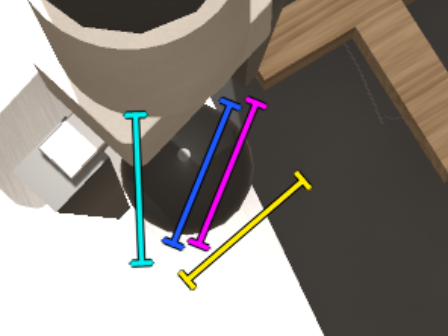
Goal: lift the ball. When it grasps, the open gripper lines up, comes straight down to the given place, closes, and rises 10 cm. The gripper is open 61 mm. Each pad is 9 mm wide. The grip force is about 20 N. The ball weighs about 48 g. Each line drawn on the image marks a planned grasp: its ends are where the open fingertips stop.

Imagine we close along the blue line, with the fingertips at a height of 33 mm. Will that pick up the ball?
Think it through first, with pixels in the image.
Open fingertips: (173, 243) and (230, 104)
Way in: clear.
The fingers overlap it by 20 mm from their tips.
Width at the pads: 50 mm
Once gripped, the pads press on it about 15° from head-on.
Weight: about 48 g
Center of mass: (187, 168), 7 mm horizontally from the middle of where it's gripped
The pads can hold that.
Answer: Yes.
